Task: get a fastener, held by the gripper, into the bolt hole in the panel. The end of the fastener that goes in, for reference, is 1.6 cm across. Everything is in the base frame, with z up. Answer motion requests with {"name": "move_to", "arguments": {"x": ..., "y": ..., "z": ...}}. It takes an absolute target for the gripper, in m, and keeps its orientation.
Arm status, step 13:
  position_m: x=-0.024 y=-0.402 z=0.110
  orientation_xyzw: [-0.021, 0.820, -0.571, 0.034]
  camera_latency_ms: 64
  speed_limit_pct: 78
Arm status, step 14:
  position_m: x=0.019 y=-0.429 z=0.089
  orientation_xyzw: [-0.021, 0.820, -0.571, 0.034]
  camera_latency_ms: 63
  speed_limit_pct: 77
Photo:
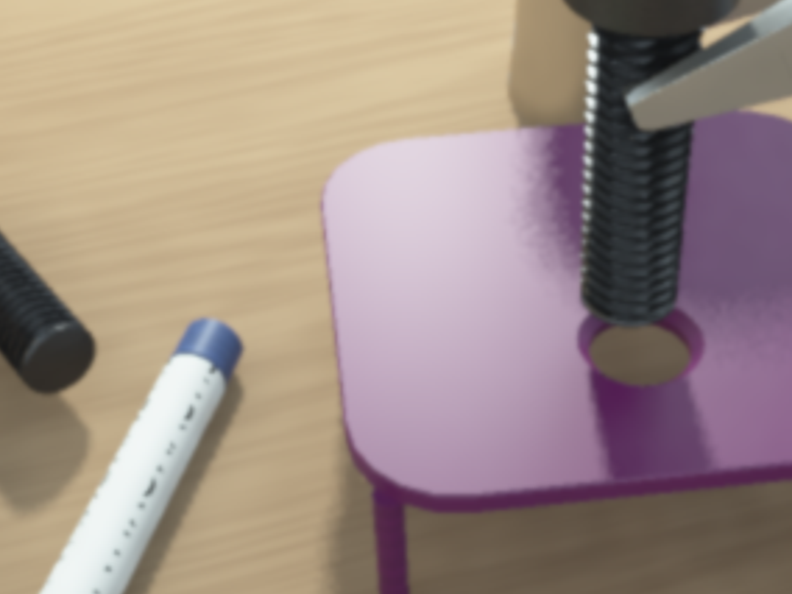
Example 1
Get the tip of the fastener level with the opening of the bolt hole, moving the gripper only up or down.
{"name": "move_to", "arguments": {"x": 0.019, "y": -0.429, "z": 0.082}}
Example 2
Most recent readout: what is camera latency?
63 ms
